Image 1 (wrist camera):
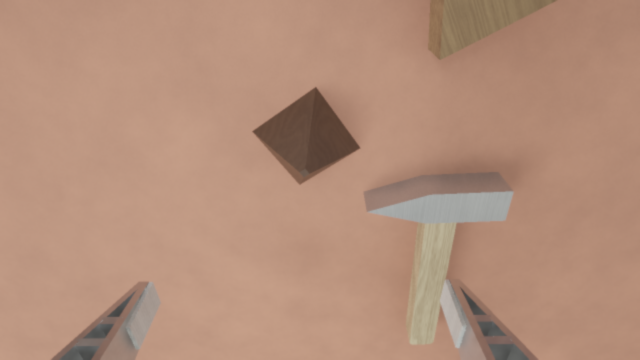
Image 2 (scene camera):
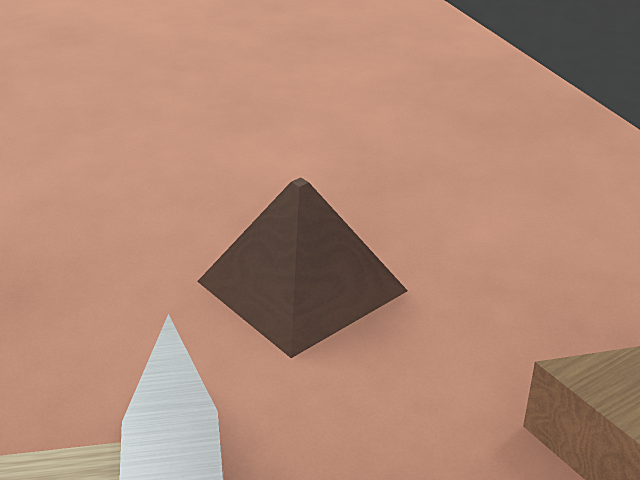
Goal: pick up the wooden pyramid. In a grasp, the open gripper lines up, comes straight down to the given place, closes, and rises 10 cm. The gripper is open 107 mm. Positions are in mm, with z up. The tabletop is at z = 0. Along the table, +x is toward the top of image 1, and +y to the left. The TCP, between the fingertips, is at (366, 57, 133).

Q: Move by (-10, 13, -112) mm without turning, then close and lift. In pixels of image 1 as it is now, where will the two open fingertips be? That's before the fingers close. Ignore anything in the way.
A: (206, 164) and (370, 162)

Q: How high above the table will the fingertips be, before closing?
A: 21 mm

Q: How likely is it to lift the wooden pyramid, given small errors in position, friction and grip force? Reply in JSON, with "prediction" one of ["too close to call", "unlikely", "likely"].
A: {"prediction": "unlikely"}
